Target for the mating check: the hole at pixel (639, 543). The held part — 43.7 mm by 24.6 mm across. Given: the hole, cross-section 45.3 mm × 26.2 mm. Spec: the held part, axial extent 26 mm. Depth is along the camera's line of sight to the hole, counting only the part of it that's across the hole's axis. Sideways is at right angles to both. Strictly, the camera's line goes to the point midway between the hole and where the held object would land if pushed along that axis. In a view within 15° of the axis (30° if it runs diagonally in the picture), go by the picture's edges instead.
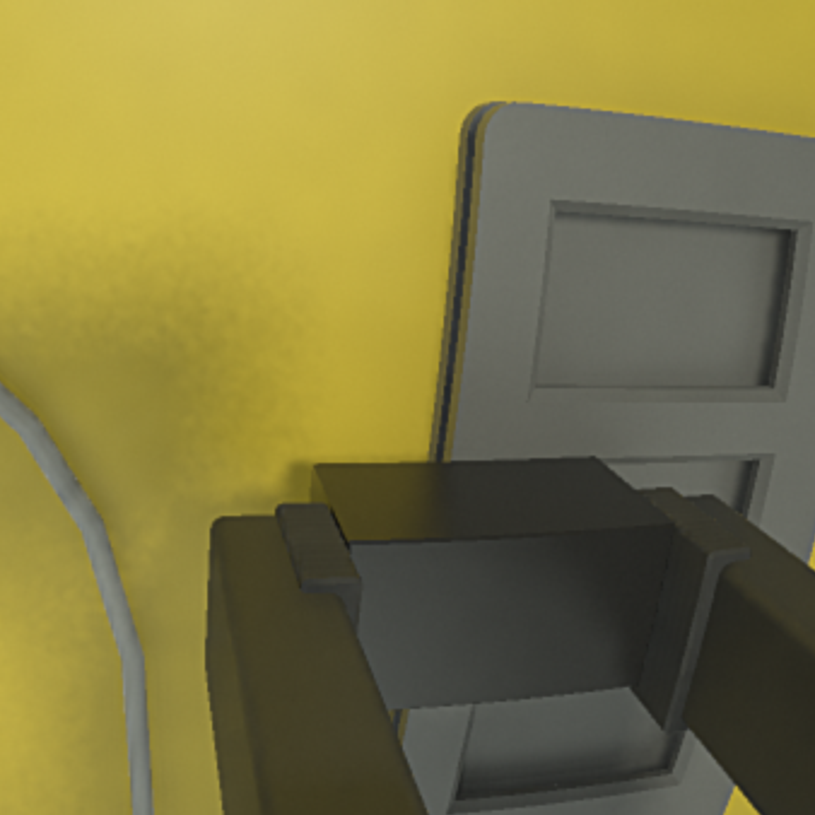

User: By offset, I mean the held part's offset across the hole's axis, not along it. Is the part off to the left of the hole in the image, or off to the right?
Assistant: It's off to the left.
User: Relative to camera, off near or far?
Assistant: Near
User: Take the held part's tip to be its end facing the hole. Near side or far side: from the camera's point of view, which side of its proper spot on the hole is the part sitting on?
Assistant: Near side
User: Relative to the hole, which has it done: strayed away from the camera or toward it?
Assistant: toward
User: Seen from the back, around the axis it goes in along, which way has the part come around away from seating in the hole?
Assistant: Counterclockwise
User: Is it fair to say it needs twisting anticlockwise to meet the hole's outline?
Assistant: No
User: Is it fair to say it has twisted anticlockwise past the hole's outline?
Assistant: Yes
